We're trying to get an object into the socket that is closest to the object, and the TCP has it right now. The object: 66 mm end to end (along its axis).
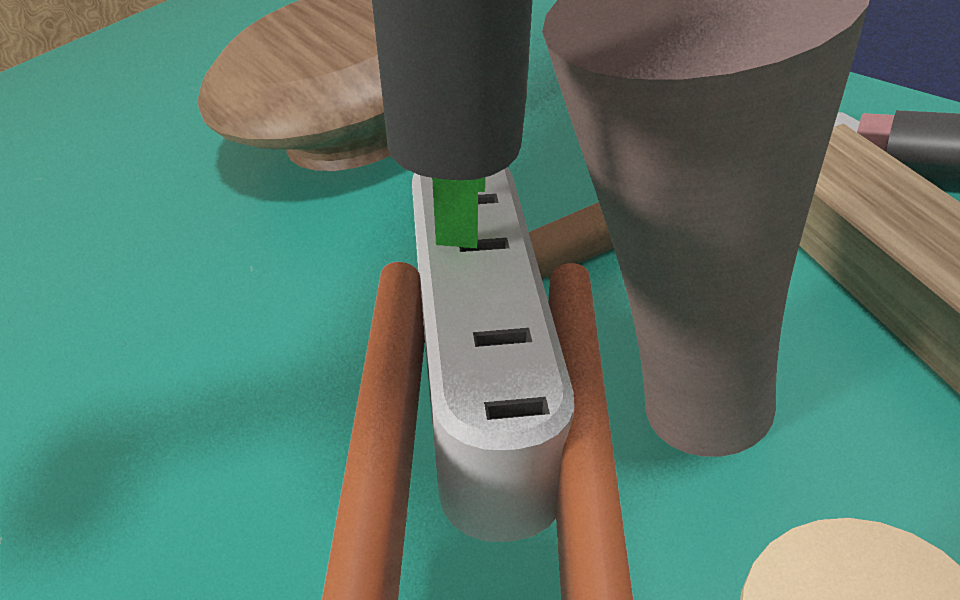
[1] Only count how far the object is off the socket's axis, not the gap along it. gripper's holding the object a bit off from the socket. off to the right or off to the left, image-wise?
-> to the left
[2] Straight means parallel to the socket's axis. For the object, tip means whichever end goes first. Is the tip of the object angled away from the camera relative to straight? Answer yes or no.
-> yes
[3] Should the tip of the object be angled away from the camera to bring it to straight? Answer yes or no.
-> no
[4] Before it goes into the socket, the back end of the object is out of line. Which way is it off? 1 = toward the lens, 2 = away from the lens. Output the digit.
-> 1
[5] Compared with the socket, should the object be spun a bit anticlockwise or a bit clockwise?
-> anticlockwise
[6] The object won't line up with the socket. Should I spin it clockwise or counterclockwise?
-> Spin it 12° counterclockwise.
